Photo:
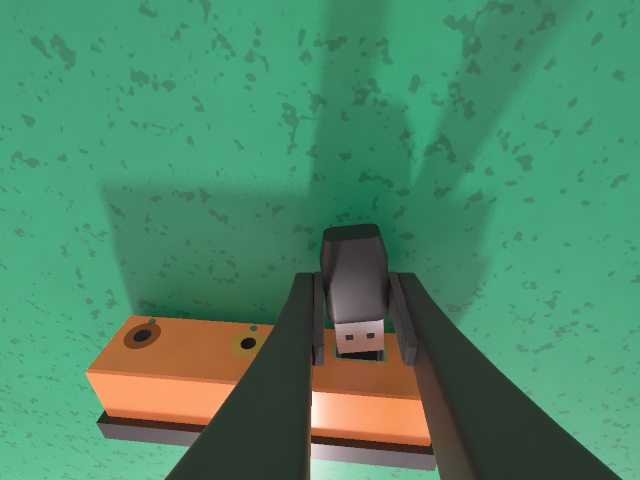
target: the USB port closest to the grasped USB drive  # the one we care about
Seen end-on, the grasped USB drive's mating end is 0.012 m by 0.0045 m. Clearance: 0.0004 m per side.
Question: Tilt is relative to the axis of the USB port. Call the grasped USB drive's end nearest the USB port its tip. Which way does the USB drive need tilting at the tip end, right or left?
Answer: Left
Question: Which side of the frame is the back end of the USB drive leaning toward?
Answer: Left
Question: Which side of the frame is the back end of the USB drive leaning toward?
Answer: Left
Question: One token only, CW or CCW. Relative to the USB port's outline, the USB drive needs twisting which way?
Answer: CW
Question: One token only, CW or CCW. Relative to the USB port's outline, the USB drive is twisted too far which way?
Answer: CCW
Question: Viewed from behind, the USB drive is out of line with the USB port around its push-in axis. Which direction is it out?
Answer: Counterclockwise
